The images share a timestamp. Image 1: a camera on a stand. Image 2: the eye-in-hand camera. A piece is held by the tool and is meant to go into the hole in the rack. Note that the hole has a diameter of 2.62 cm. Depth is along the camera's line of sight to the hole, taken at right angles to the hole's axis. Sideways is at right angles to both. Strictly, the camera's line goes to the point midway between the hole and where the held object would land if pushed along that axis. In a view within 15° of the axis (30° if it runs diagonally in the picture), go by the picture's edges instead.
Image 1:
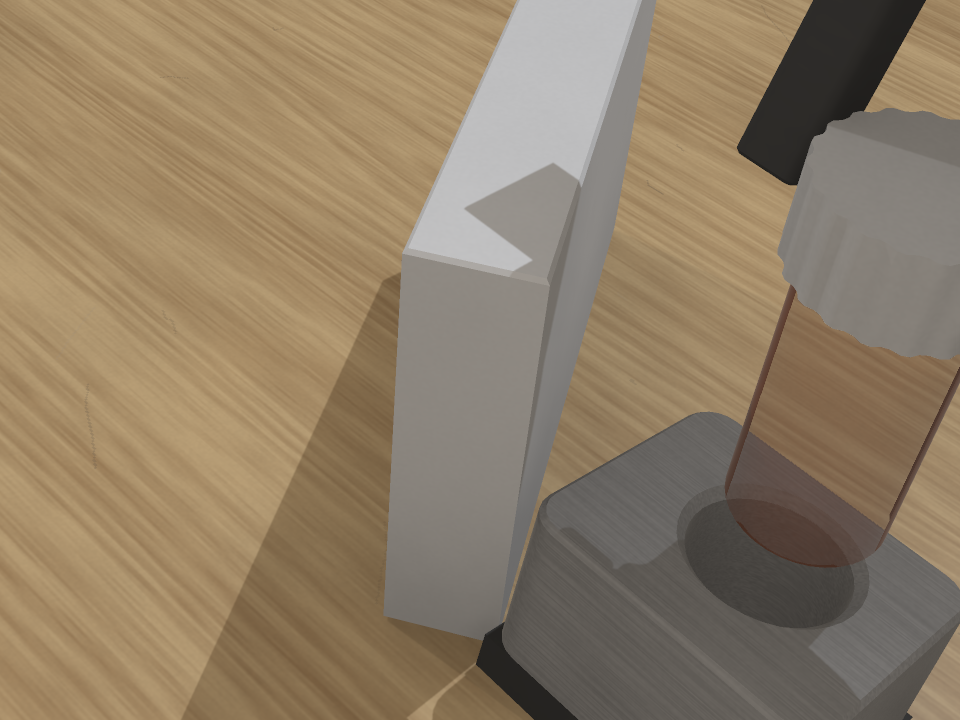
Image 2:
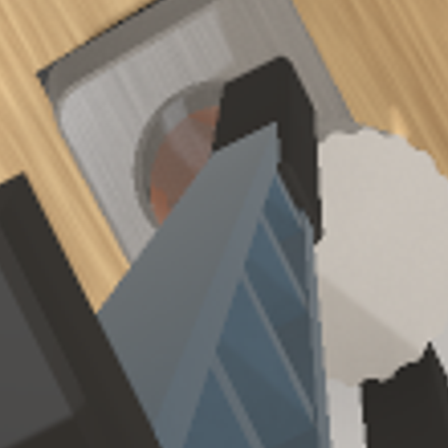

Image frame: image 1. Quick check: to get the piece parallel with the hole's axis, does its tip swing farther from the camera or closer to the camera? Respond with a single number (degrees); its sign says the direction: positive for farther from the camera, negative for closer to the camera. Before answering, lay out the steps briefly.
If it were straight, the piece would be seen about 52° from end-on
It's seen about 43° from end-on
Its back end leans 52 - 43 = 9° closer to the camera, so its tip points farther from the camera
So: -9
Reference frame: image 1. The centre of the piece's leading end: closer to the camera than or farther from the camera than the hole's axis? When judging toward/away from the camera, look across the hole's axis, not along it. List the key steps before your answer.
Image 1: tip at [805, 504], hole at [772, 552]
Image 2: tip at [218, 179], hole at [217, 165]
Let g be the gap along the axis, d the offset away from image 1's camera, and s the offset to the right in image 1
s ≈ 1.4 mm
In image 1 it looks 8.2 mm out along the axis: 0.76 g + 0.65 d = 8.2
In image 2 it looks -1.2 mm across the axis (right is positive): -0.98 d - 0.19 s = -1.2
Solving: g = 10.0 mm, d = 1.0 mm
So: farther
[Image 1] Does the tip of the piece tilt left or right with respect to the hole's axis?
right
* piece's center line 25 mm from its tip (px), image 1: [853, 384]
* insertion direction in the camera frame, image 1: [-0.19, 0.77, 0.60]
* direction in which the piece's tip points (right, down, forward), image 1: [-0.10, 0.71, 0.70]
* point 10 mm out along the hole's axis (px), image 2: [228, 180]
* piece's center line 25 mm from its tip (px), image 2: [269, 206]
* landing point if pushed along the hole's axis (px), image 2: [207, 165]
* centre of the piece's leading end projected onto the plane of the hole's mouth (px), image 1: [783, 552]
